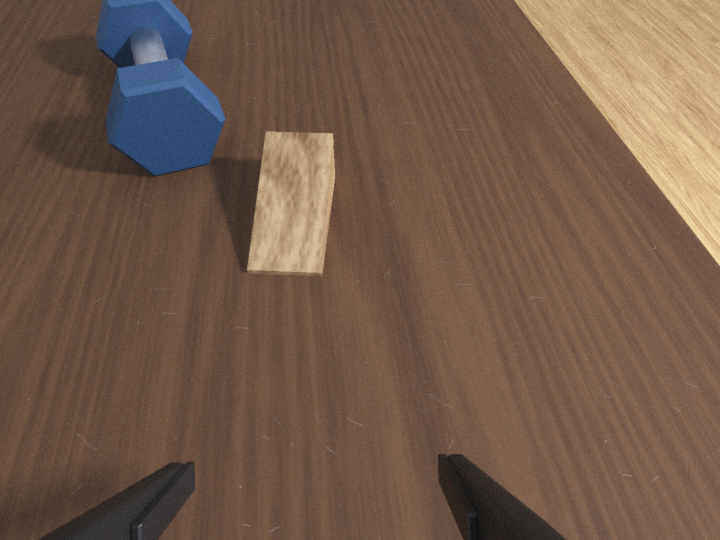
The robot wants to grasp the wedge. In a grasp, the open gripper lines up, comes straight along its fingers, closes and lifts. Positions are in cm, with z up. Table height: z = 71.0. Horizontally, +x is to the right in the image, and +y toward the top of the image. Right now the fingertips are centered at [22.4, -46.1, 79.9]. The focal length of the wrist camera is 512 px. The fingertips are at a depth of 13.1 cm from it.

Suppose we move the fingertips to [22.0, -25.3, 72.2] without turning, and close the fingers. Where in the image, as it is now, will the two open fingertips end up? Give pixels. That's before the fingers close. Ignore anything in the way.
[288, 182] and [385, 180]

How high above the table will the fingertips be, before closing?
1.2 cm

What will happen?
A finger hits the wedge on the way in.

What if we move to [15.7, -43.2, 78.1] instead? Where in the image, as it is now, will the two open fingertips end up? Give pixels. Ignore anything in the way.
[18, 401] and [214, 396]

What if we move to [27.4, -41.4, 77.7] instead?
[382, 355] and [559, 351]

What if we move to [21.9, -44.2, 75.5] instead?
[224, 461] and [404, 455]
